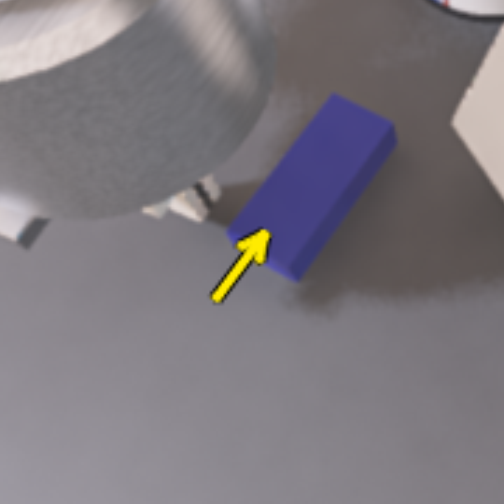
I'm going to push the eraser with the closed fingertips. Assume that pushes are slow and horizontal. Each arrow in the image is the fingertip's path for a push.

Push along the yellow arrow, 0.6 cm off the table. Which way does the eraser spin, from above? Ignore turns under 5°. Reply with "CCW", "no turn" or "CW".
no turn
